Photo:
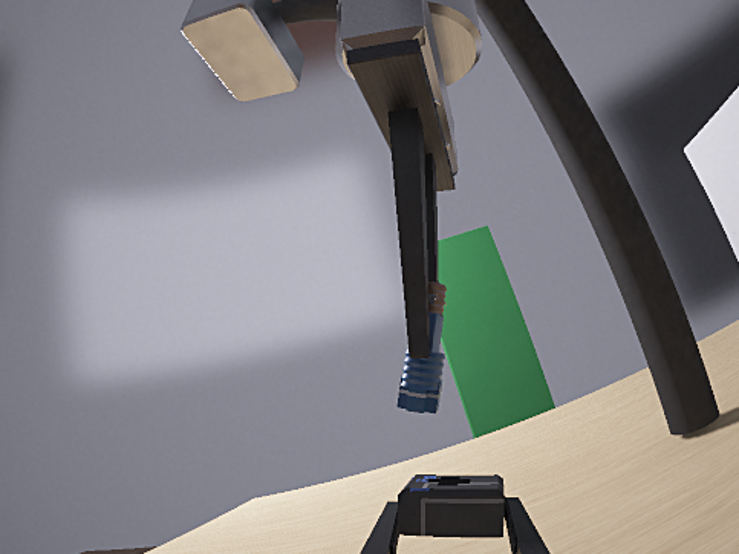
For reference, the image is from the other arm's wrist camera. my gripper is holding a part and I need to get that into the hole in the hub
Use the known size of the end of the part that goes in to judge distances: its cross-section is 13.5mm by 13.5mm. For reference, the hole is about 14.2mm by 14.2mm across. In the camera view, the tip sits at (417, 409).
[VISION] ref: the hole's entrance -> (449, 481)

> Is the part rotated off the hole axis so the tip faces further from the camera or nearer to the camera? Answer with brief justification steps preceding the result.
If it were straight, the part would be seen about 85° from end-on
It's seen about 81° from end-on
Its back end leans 85 - 81 = 4° nearer to the camera, so its tip points further from the camera
Final answer: further
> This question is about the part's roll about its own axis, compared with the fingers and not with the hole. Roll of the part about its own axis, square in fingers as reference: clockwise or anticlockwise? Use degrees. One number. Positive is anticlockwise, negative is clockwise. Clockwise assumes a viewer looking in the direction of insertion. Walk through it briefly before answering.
Across its tip, its midline runs from (399, 406) to (436, 412)
Square in the fingers, that would run from (399, 406) to (436, 412)
So it's rolled about 0°
Final answer: 0
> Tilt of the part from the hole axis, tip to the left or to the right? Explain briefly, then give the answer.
Tip at (417, 409)
30 mm back along its center line: (429, 324)
If it were straight, that would be at (417, 323)
The difference has a component of 12.4 px to the right
At about 2.89 px/mm, that's 12.4 / 2.89 = 4.3 mm
Its back end leans asin(4.3 / 30) = 8° that way, so its tip points to the left
Final answer: left
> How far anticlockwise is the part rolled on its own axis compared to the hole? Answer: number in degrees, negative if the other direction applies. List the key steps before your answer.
Across its tip, its midline runs from (399, 406) to (436, 412)
Matched to the hole, that would run from (399, 406) to (436, 412)
So it's rolled about 0°
Final answer: 0
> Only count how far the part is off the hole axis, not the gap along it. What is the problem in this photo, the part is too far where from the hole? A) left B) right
A
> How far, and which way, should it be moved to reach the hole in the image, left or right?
10.6 mm right
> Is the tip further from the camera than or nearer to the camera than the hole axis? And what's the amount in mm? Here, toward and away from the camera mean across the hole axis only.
Hard to tell from this view: somewhere between 1.0 mm nearer and 9.0 mm further. A closer look or another angle would help.
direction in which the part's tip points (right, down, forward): [-0.14, 0.97, -0.18]
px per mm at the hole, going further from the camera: 0.7
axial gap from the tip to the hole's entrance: 24.4 mm
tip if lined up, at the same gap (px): (449, 410)
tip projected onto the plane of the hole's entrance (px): (417, 478)
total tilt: 9 degrees
